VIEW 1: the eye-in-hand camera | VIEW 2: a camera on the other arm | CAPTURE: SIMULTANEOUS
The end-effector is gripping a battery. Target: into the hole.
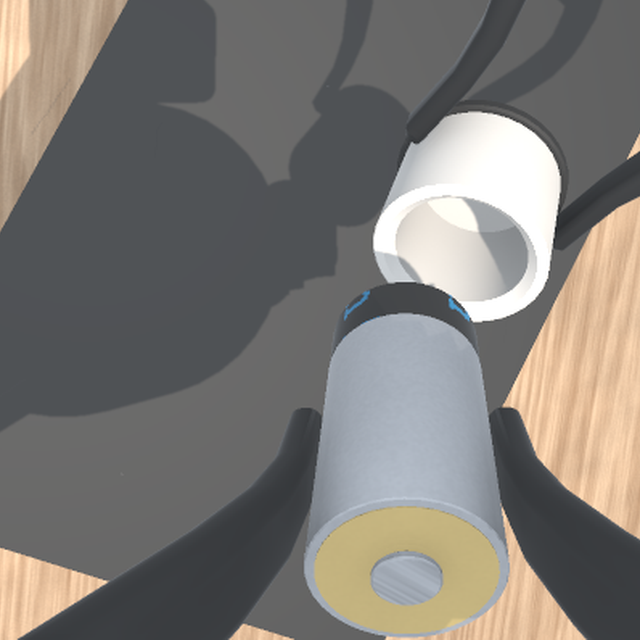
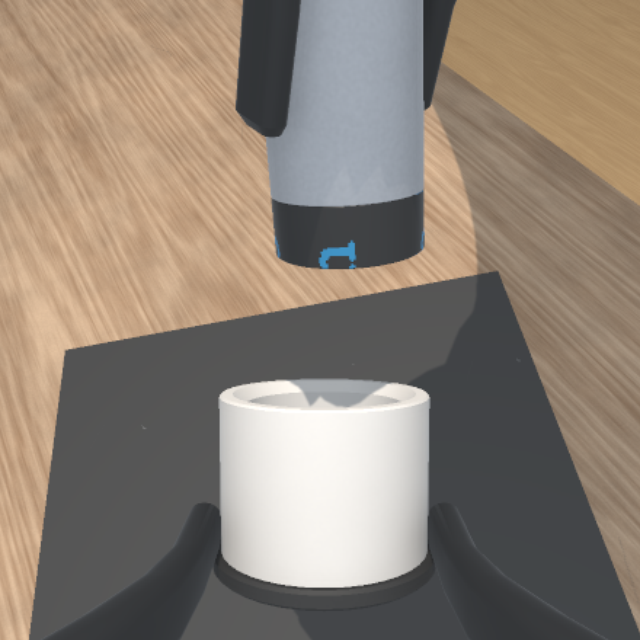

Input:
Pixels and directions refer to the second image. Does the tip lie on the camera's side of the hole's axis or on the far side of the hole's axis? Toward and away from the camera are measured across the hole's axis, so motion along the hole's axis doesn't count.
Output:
Far side

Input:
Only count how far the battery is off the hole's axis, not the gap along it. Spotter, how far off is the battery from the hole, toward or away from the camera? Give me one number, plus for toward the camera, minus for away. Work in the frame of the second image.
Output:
-3 mm

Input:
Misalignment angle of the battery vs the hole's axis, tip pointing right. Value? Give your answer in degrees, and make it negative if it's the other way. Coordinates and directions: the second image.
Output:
3

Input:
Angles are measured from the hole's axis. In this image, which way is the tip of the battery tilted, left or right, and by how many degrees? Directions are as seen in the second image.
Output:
Right, 3 degrees

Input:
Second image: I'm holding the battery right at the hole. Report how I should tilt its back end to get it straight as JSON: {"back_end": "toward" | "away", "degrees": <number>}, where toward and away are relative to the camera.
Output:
{"back_end": "away", "degrees": 18}

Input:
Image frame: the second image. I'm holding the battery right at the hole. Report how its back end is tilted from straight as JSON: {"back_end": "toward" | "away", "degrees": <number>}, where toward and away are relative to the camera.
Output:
{"back_end": "toward", "degrees": 18}

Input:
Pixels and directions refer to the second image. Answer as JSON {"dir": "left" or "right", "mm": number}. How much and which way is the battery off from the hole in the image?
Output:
{"dir": "right", "mm": 4}

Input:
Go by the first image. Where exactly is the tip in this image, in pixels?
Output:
(404, 342)

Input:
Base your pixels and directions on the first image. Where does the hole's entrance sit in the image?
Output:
(458, 258)

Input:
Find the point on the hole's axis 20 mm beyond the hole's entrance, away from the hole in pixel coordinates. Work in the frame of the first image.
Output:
(439, 328)

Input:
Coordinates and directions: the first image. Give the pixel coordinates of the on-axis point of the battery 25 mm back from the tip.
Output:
(405, 437)

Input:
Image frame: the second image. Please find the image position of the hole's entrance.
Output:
(324, 392)

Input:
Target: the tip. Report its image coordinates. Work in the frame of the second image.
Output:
(349, 249)

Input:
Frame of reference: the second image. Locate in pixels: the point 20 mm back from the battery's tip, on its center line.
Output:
(344, 131)

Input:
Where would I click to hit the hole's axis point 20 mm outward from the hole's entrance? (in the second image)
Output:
(324, 277)

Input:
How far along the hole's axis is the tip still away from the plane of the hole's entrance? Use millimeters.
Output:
25 mm

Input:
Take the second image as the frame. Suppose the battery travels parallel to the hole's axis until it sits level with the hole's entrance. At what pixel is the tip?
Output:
(349, 389)

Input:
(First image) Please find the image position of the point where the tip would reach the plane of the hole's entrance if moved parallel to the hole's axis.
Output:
(432, 254)
